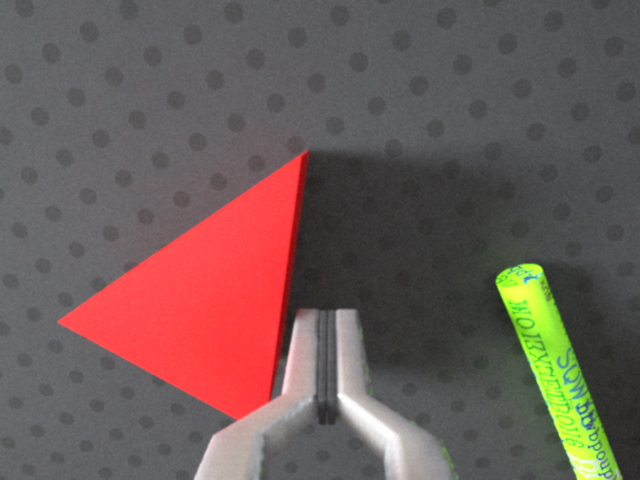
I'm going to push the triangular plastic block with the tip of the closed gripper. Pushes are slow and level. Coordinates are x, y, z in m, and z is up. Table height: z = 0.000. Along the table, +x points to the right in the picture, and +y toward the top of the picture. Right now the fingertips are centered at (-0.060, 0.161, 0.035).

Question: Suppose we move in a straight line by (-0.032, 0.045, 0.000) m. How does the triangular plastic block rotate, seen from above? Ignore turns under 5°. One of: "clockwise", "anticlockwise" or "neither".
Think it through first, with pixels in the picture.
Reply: The push goes from (327, 323) to (216, 175).
In the picture, it goes mostly up.
The center of mass is at (224, 285). Projected to the push's height, it's at (213, 300).
The push's line passes right of the center of mass.
Pushing up, right of the center of mass, turns it counterclockwise.
Answer: anticlockwise

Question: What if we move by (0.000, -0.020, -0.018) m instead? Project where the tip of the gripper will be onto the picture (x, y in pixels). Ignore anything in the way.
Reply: (327, 351)

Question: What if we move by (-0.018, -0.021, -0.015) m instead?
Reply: (278, 357)

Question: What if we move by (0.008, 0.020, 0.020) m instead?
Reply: (361, 286)

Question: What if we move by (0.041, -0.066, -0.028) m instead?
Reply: (425, 437)

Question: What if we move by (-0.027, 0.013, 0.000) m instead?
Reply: (240, 282)
